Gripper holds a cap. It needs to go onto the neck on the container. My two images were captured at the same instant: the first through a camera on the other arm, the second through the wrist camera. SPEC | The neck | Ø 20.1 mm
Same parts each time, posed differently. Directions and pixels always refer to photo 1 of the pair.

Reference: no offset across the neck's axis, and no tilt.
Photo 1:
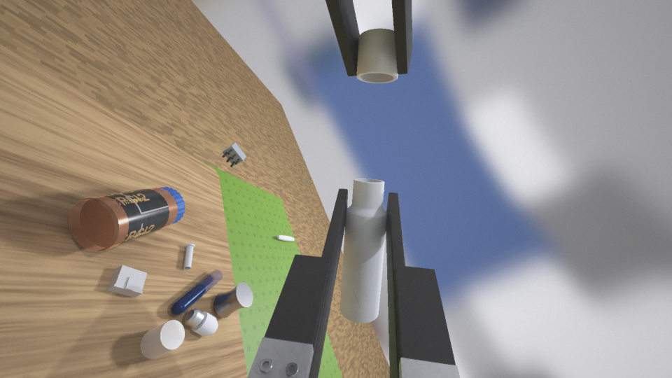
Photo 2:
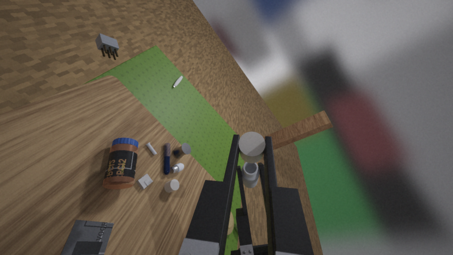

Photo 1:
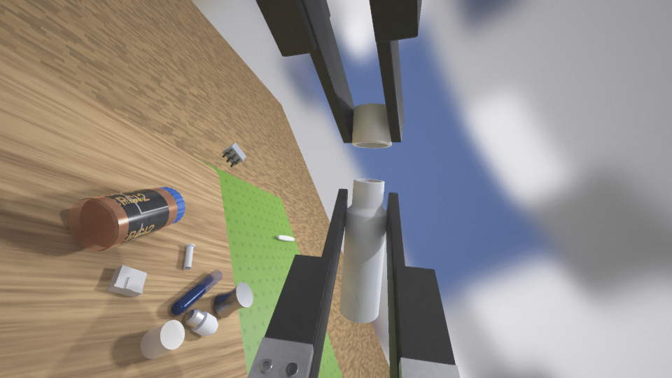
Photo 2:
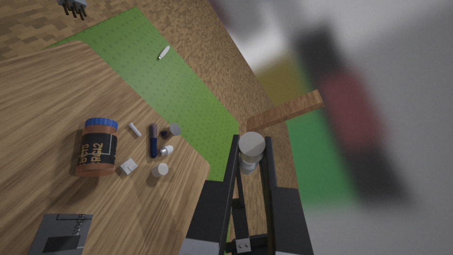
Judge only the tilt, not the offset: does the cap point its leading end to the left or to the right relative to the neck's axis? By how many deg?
2 degrees right
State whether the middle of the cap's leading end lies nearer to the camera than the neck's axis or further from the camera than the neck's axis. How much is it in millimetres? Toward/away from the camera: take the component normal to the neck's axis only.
0 mm
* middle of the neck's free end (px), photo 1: (369, 180)
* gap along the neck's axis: 23 mm

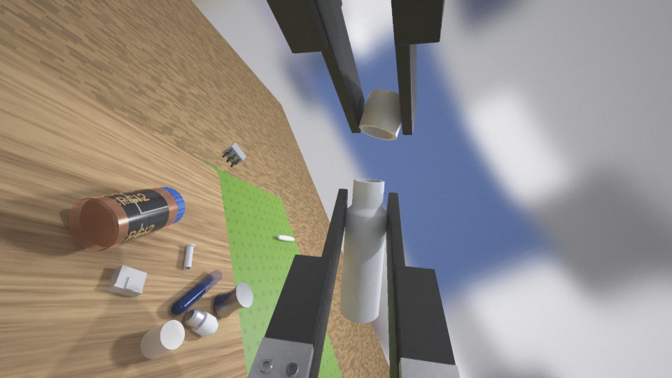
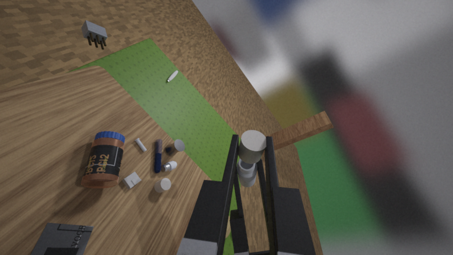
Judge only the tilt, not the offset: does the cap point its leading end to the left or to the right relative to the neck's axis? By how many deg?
13 degrees left
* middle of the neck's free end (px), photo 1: (369, 180)
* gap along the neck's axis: 30 mm

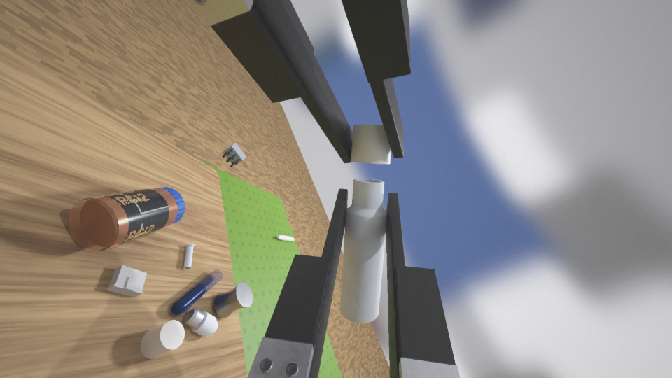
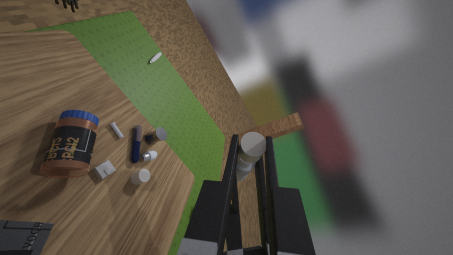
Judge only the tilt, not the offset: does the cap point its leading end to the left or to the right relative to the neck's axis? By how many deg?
0 degrees
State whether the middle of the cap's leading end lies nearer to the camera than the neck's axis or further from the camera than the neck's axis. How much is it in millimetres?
0 mm
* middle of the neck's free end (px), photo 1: (369, 180)
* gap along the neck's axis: 12 mm

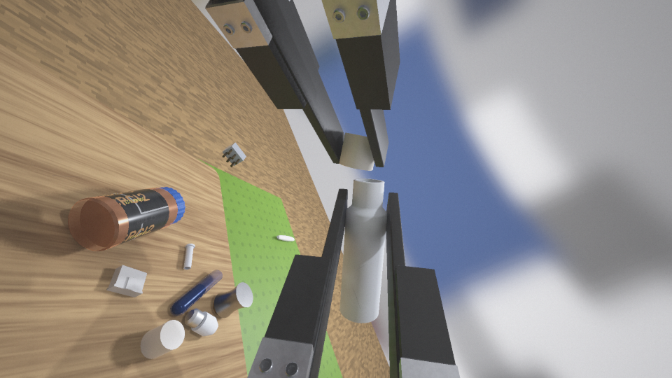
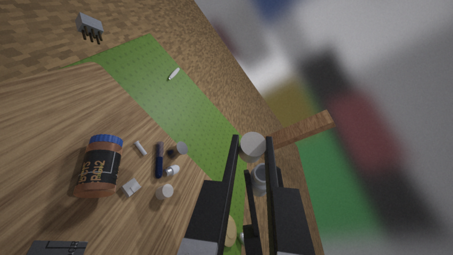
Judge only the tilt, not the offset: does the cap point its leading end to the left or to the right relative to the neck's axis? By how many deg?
8 degrees left
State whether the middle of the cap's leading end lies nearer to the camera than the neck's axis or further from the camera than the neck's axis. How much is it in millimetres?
22 mm further
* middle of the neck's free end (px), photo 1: (369, 180)
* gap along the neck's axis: 7 mm
